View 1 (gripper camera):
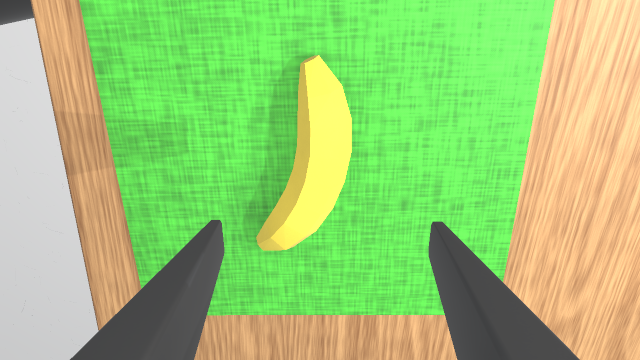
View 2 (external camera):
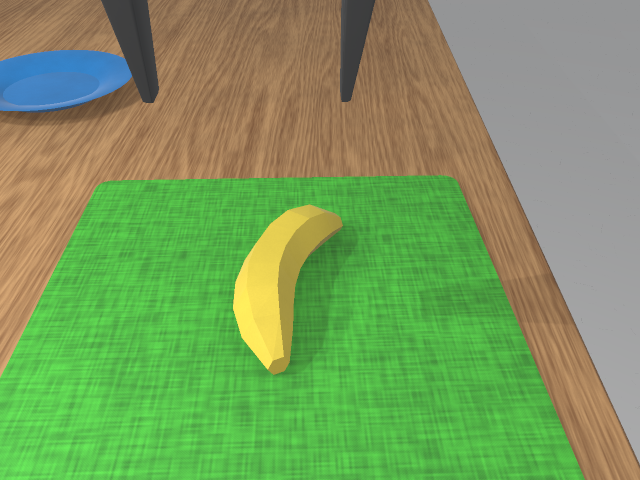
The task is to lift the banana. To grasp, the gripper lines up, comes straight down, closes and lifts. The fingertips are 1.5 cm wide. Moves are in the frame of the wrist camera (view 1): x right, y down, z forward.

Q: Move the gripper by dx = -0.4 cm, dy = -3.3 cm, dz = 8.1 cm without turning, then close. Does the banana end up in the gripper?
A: No
